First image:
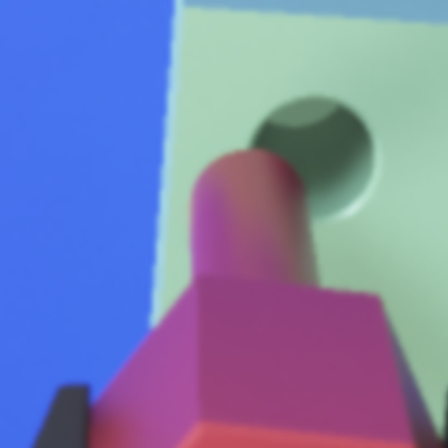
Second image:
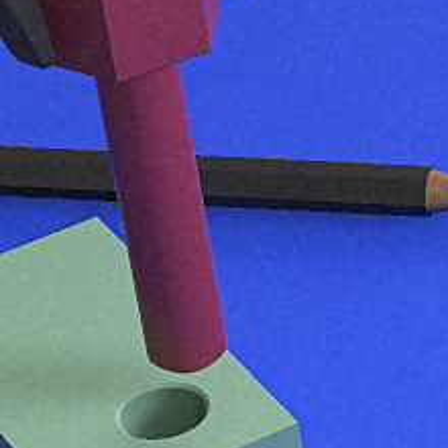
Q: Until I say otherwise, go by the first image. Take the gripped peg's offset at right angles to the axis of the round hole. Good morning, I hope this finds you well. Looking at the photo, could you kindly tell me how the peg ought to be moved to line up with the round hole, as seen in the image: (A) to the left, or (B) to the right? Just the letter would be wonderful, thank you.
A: B
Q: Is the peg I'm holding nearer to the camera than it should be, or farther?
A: It's farther than it should be.
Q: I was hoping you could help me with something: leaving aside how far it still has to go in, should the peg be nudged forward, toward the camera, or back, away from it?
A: forward
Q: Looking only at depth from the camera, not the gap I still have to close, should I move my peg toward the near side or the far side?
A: Toward the near side.
